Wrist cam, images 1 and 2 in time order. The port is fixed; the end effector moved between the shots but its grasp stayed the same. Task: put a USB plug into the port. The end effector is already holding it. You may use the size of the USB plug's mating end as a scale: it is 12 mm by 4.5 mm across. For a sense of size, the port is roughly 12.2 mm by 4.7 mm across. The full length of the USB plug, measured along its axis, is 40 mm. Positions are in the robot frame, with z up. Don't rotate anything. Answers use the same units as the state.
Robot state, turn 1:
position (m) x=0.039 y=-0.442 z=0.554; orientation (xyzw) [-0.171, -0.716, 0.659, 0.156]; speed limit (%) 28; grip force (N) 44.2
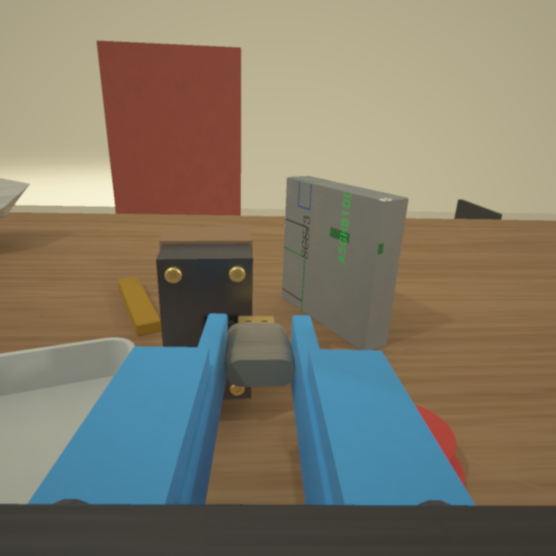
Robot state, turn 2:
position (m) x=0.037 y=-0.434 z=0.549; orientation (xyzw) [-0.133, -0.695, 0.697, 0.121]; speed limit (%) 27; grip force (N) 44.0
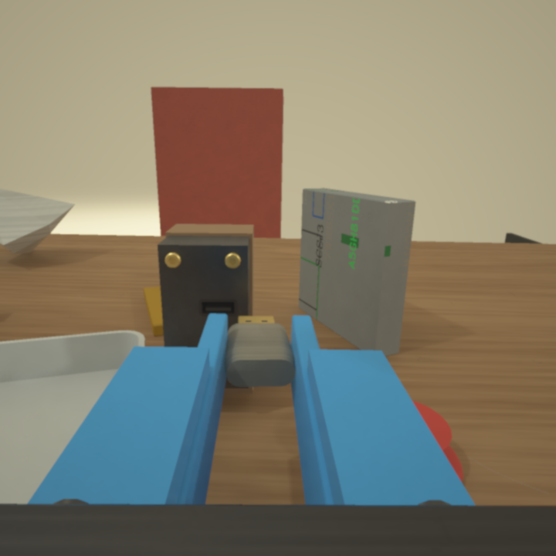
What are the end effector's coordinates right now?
x=0.037 y=-0.434 z=0.549

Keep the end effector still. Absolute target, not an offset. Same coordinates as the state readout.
x=0.037 y=-0.434 z=0.549

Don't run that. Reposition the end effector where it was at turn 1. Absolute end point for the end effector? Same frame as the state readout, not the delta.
x=0.039 y=-0.442 z=0.554
